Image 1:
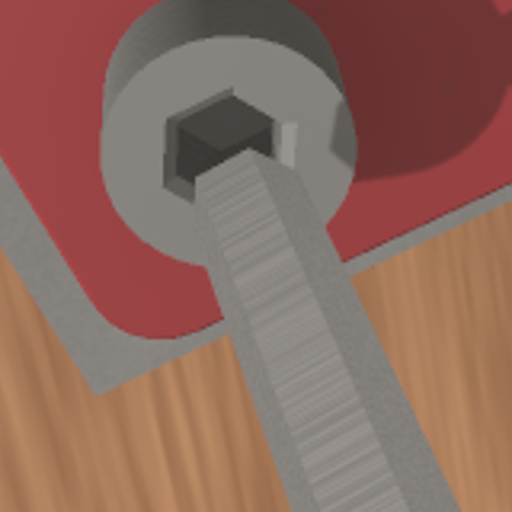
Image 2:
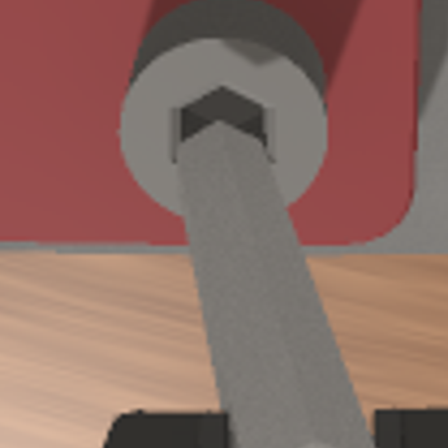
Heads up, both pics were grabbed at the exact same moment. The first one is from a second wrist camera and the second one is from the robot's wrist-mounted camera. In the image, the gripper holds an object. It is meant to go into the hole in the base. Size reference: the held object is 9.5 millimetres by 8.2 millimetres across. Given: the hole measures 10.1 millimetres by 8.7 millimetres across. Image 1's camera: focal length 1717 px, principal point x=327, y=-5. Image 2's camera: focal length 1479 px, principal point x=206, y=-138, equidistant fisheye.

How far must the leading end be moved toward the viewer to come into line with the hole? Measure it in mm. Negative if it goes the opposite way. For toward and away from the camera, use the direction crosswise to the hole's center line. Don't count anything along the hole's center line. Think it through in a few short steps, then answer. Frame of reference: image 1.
Image 1: leading end at x=244, y=196, hole at x=229, y=155
Image 2: leading end at x=219, y=164, hole at x=223, y=134
Let g be the gap along the axis, d the offset away from image 1's camera, and s the offset to the right in image 1
s ≈ 0.8 mm
In image 1 it looks 3.4 mm out along the axis: 0.44 g + 0.9 d - 0.01 s = 3.4
In image 2 it looks -0.1 mm across the axis (right is positive): 0.97 d + 0.26 s = -0.1
Solving: g = 8.4 mm, d = -0.3 mm
Final answer: -0.3
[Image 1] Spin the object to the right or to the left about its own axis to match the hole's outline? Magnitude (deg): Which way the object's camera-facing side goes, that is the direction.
right, 1°
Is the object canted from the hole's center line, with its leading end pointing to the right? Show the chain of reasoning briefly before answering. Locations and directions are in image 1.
Leading end at x=244, y=196
30 mm back along its center line: x=343, y=438
If it were straight, that would be at x=269, y=414
The difference has a component of 71.6 px to the right
At about 15.75 px/mm, that's 71.6 / 15.75 = 4.5 mm
Its back end leans asin(4.5 / 30) = 9° that way, so its leading end points to the left
Final answer: no
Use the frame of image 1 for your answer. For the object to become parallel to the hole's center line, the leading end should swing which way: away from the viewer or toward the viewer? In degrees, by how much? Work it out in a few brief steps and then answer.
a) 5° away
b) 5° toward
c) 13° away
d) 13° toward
Leading end at x=244, y=196
30 mm back along its center line: x=343, y=438
If it were straight, that would be at x=269, y=414
The difference has a component of 37.2 px away from the viewer
At about 13.31 px/mm, that's 37.2 / 13.31 = 2.8 mm
Its back end leans asin(2.8 / 30) = 5° that way, so its leading end points toward the viewer
Final answer: a
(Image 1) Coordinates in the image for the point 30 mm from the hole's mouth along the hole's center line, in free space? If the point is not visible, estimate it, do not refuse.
x=250, y=347
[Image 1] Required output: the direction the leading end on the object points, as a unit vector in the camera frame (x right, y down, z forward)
[-0.26, -0.41, 0.87]
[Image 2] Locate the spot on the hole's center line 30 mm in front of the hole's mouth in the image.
x=208, y=286
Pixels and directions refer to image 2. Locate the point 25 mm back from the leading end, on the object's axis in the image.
x=248, y=269
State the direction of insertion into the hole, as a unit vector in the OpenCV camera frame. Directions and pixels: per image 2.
[0.05, -0.26, 0.96]
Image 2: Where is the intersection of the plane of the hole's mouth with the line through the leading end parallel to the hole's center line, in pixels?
x=222, y=126
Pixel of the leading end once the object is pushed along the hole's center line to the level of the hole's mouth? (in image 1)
x=238, y=150
